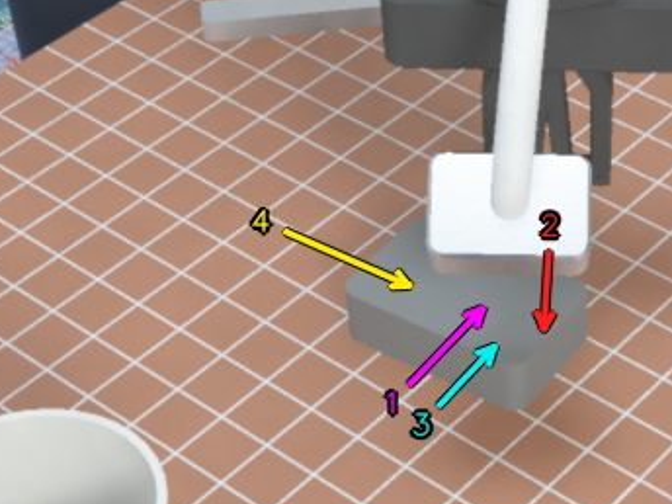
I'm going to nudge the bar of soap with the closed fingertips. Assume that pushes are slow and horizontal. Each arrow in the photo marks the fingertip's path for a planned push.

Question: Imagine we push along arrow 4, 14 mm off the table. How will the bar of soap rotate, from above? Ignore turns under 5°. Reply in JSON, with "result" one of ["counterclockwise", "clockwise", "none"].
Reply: {"result": "none"}
